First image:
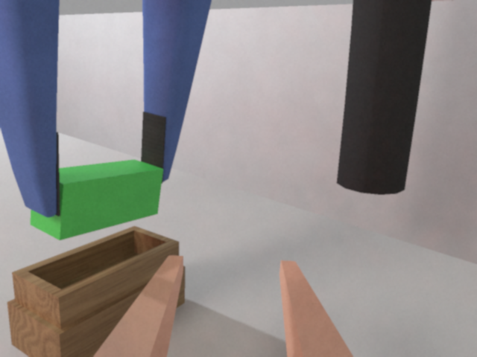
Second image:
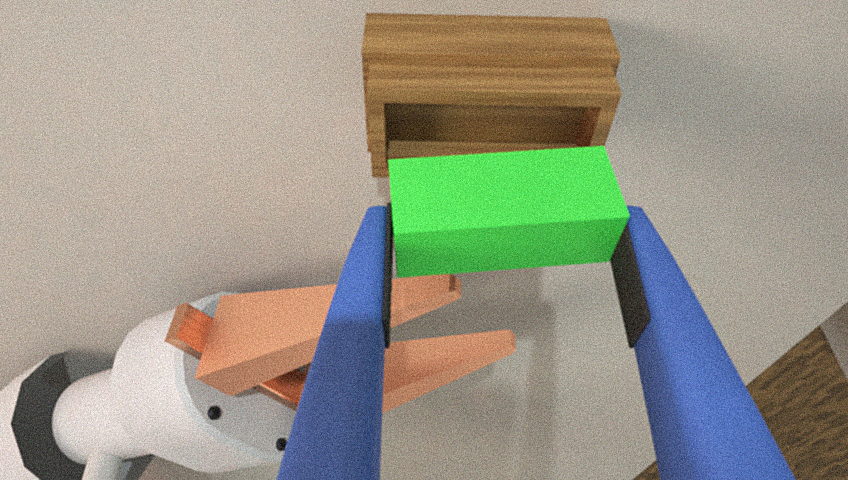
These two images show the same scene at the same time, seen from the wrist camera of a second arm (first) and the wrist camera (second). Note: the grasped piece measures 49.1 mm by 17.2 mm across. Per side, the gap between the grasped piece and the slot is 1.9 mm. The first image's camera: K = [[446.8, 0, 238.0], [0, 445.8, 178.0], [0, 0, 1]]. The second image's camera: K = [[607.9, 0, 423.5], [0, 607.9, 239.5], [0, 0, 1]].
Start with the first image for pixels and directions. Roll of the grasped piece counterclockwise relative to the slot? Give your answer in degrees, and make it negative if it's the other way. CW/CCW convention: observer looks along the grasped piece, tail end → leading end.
1
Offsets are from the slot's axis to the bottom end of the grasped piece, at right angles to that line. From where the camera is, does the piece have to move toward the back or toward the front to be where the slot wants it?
front
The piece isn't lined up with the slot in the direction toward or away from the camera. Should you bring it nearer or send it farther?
Nearer
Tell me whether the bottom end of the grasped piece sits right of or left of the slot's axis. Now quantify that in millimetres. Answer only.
0.7 mm left
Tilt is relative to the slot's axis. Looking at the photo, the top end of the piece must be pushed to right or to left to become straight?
left
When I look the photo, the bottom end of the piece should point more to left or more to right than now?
right
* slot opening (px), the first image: (103, 255)
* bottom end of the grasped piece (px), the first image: (99, 219)
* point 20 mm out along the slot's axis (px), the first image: (101, 209)
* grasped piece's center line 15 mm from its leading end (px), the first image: (102, 183)
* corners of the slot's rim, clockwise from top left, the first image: (27, 271), (134, 230), (166, 241), (61, 289)
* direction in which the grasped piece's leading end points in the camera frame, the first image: [-0.16, 0.96, 0.24]
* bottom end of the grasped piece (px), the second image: (493, 177)
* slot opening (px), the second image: (488, 138)
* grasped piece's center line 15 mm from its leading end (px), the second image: (504, 228)
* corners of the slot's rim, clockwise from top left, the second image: (383, 102), (601, 106), (582, 170), (385, 167)
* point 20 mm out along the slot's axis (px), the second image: (494, 194)
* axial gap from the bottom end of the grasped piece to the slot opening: 15.6 mm
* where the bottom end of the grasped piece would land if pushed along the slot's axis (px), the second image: (488, 135)
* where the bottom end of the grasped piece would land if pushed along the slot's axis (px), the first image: (101, 254)
